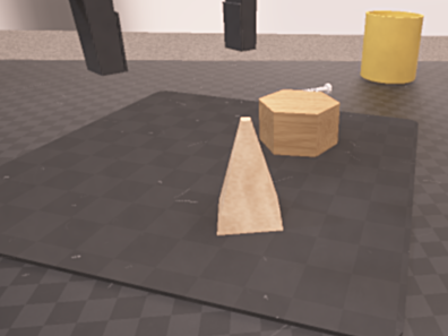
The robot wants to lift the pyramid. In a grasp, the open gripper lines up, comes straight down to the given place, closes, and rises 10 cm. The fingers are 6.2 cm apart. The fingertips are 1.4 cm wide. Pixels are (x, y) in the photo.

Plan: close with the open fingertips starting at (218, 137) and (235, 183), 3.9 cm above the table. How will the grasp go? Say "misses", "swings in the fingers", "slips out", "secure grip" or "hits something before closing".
secure grip
